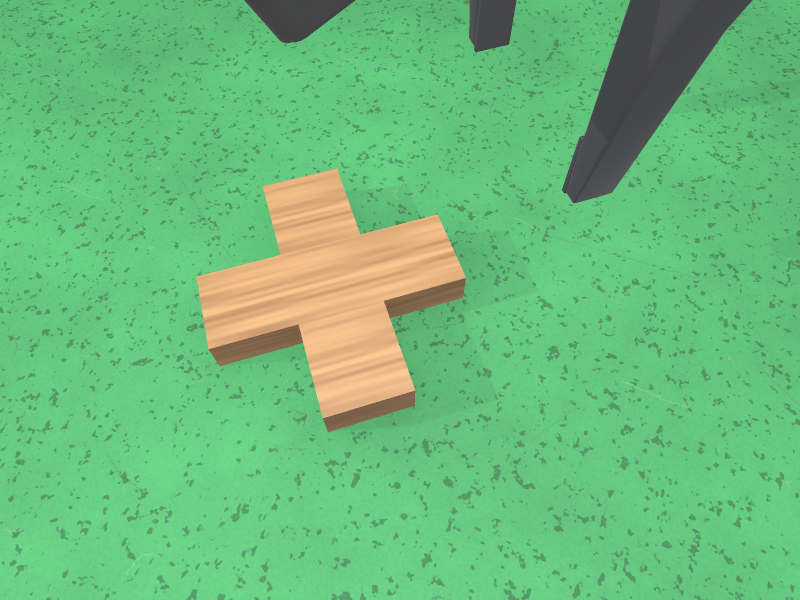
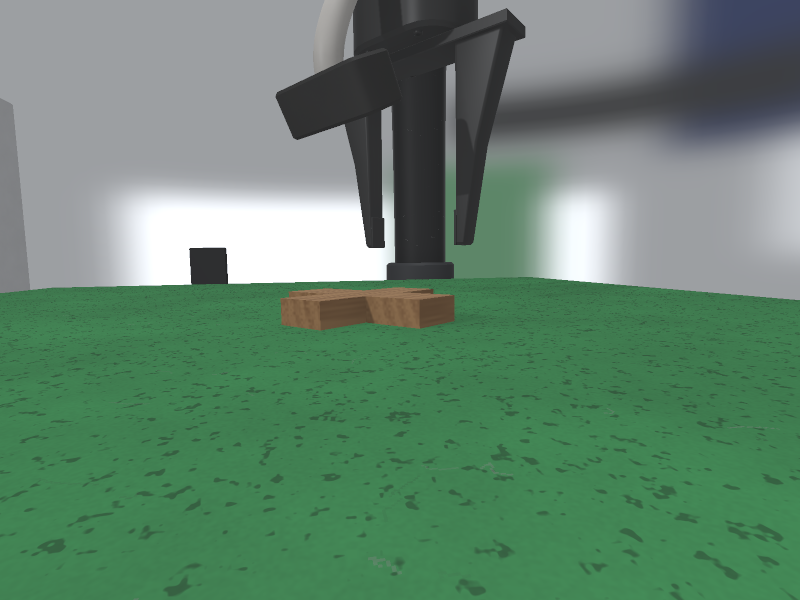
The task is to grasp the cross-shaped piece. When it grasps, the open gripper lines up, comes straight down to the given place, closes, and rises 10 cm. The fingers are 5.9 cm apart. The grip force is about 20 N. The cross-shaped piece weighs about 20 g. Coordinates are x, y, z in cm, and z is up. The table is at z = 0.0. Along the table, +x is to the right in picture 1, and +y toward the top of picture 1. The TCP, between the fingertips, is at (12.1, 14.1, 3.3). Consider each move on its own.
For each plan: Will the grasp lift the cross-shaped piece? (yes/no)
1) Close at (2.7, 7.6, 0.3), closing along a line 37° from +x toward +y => no
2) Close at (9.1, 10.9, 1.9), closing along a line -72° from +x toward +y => no
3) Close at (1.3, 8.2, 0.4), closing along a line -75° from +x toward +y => no
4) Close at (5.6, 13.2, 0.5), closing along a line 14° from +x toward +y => yes
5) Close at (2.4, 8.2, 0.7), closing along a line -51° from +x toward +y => no
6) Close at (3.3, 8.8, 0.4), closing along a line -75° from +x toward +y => yes
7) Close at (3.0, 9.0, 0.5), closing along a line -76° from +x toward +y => yes
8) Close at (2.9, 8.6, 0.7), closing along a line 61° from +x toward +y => no
